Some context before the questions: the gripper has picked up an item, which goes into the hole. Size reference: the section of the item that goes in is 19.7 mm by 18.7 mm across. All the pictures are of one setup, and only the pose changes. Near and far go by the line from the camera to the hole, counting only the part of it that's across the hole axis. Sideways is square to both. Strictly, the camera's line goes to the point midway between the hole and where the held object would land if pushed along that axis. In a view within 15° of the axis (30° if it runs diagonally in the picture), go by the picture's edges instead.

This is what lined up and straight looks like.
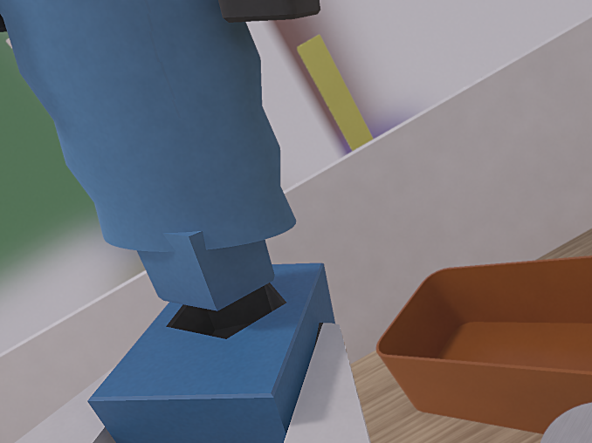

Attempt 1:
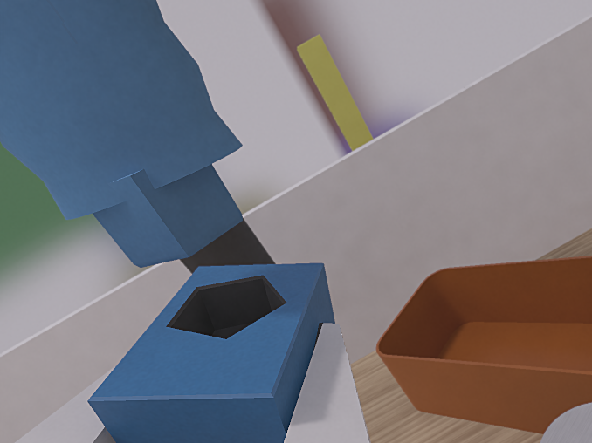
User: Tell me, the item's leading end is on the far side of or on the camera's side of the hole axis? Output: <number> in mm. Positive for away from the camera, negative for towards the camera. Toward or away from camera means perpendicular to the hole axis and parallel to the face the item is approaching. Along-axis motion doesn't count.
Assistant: 4
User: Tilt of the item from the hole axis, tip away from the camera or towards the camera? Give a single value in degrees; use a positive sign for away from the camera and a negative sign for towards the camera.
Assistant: -8.5
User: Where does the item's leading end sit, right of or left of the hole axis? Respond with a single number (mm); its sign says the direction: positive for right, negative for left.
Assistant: -2
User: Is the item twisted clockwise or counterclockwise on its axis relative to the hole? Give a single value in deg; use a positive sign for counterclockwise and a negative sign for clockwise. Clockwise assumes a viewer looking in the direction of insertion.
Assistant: 4.8
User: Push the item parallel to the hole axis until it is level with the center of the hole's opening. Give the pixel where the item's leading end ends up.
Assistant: (216, 298)

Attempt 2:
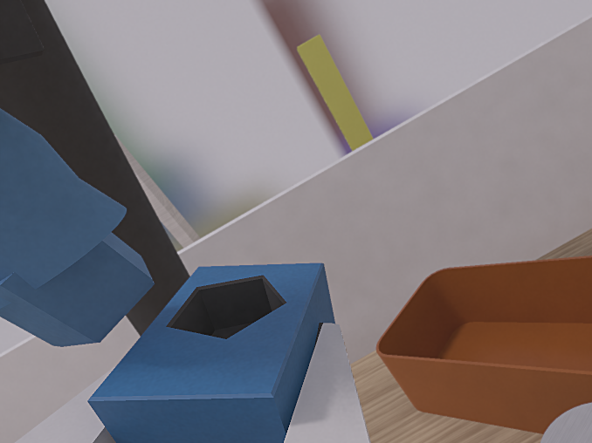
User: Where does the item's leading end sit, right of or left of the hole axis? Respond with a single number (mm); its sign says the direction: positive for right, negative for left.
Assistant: -17
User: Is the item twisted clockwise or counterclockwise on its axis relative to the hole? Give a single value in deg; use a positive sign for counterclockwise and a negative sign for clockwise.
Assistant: 1.8
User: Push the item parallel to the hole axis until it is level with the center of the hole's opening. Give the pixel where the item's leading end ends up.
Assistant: (128, 336)

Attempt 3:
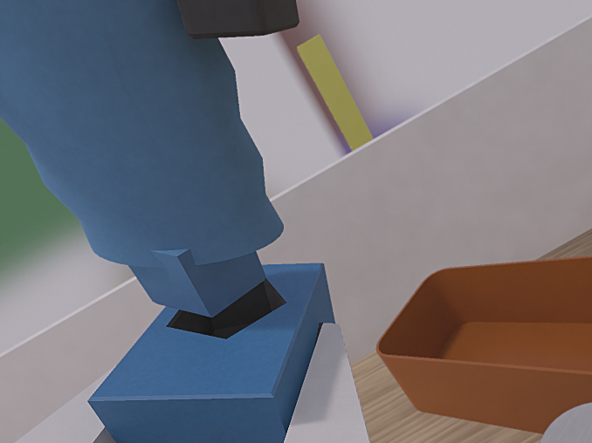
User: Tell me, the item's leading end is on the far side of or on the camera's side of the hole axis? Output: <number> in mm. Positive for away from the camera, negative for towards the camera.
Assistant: 2
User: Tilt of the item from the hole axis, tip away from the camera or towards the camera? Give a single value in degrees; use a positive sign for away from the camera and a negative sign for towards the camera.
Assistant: 9.5
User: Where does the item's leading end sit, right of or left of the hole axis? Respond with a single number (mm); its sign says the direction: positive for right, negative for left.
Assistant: -1
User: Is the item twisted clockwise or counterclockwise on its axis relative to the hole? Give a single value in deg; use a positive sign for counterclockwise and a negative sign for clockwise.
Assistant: 0.0
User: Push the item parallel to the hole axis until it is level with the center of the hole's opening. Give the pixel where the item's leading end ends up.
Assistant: (220, 302)
